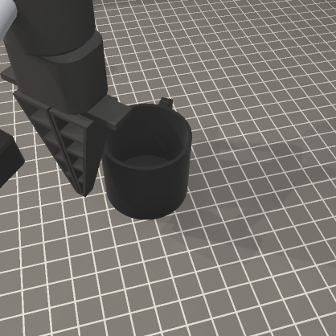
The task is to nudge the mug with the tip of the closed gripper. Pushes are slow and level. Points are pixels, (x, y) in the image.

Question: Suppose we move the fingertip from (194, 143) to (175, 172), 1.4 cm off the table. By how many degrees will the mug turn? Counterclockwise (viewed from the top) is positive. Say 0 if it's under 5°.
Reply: -9
